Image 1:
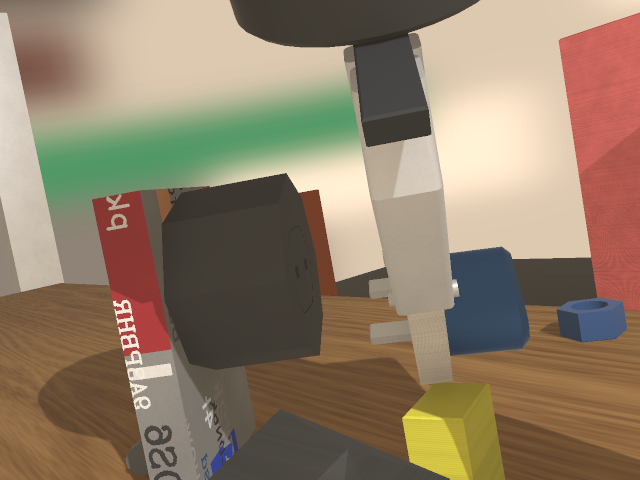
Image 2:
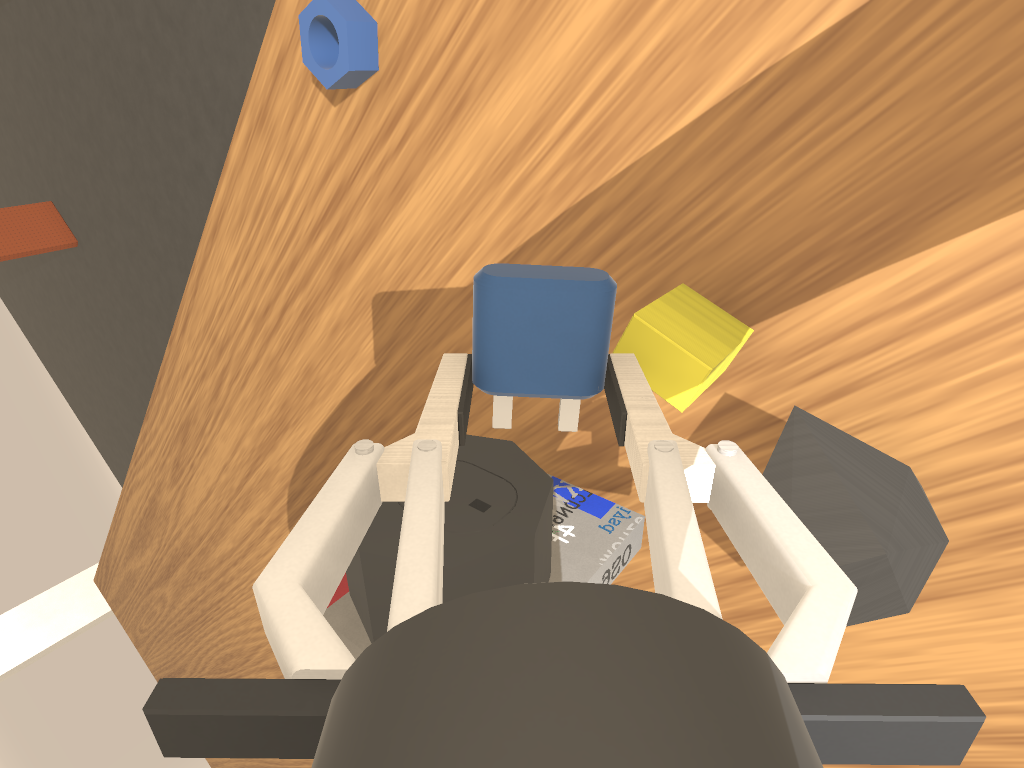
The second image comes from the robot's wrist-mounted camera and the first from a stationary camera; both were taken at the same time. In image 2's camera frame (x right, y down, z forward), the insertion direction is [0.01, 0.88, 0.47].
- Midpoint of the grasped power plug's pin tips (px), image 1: (369, 311)
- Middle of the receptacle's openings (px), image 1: (301, 268)
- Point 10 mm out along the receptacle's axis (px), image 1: (325, 264)
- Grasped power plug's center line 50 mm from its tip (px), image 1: (507, 295)
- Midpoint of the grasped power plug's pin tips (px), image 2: (534, 427)
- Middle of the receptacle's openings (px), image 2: (456, 493)
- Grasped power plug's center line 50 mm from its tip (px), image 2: (544, 285)
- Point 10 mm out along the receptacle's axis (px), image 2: (455, 470)
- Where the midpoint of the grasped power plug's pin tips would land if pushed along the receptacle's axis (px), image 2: (533, 491)
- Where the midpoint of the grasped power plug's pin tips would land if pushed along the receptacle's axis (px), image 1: (301, 321)

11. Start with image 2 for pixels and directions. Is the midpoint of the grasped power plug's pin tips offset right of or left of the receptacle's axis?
Right

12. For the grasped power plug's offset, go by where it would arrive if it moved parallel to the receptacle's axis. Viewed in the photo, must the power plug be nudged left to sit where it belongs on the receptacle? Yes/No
Yes

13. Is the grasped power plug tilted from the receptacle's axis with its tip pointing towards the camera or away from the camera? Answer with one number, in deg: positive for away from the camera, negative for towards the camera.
0

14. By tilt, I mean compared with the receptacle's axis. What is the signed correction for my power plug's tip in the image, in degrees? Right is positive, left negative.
3°

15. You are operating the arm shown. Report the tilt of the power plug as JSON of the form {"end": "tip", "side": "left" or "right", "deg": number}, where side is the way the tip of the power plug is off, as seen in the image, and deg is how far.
{"end": "tip", "side": "left", "deg": 3}

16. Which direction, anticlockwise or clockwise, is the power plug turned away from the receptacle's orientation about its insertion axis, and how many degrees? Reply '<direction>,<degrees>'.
anticlockwise,37

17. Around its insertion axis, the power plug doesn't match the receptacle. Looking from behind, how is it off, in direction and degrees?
Counter-clockwise by 37°
